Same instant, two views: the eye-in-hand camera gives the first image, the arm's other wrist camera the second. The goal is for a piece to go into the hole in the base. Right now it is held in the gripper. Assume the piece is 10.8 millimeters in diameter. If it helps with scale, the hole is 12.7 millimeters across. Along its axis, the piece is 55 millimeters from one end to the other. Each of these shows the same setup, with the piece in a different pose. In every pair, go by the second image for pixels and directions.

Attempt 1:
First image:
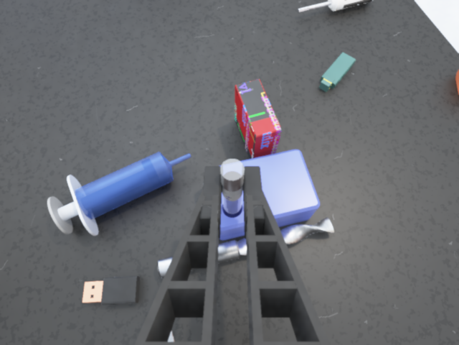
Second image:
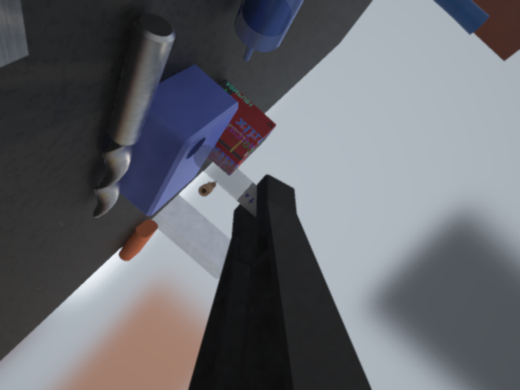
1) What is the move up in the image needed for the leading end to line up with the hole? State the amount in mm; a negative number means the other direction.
0
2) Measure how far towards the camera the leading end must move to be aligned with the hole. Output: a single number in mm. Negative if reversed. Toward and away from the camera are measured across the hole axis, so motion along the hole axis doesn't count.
0
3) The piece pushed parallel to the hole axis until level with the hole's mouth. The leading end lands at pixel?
[195, 148]

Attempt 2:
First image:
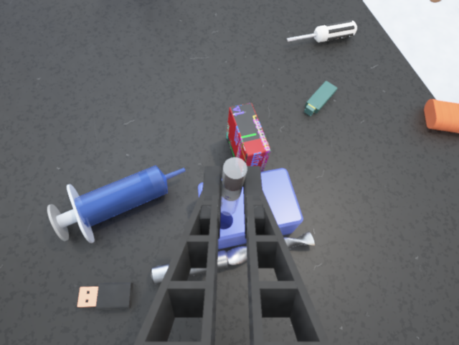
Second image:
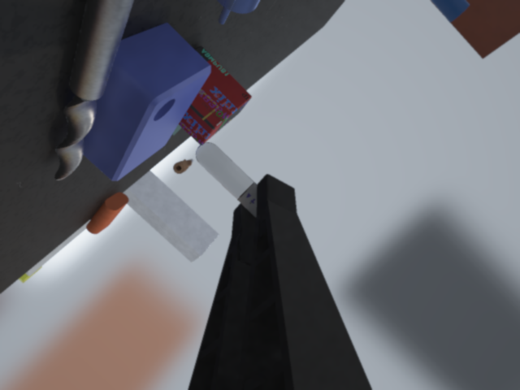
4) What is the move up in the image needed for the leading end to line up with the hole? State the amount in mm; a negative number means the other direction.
+1
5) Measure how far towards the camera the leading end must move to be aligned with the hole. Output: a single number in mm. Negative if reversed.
+1
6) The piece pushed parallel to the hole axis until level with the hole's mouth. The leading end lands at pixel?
[163, 112]

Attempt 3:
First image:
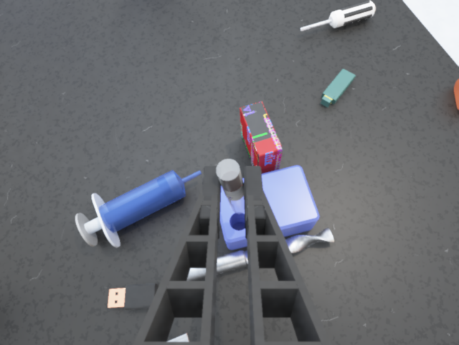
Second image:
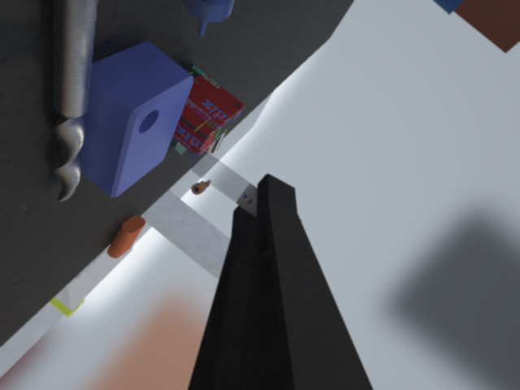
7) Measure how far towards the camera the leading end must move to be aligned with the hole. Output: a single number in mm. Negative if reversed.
+3
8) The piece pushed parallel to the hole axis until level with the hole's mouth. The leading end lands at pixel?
[150, 123]

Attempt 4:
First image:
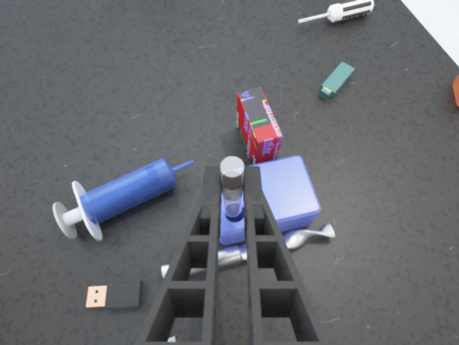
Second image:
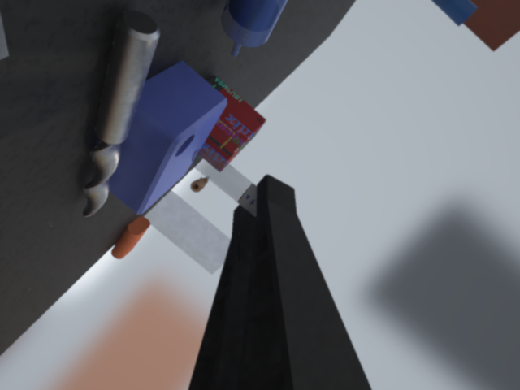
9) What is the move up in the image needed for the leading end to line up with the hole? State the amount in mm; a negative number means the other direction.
-1
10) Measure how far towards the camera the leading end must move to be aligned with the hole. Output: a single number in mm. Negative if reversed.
-1
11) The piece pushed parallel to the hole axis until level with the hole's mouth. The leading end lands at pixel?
[185, 144]

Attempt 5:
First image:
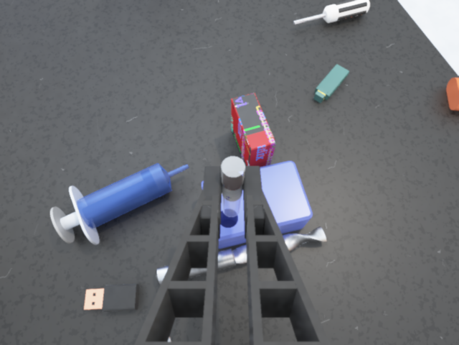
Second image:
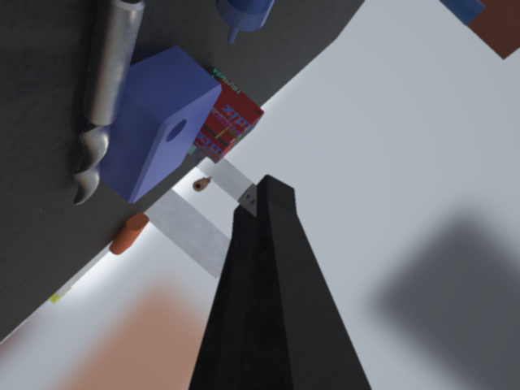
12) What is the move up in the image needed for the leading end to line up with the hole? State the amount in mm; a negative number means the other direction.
+1
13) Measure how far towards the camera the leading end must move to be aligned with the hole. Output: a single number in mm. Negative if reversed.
+2
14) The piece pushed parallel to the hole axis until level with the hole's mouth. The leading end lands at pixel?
[176, 133]
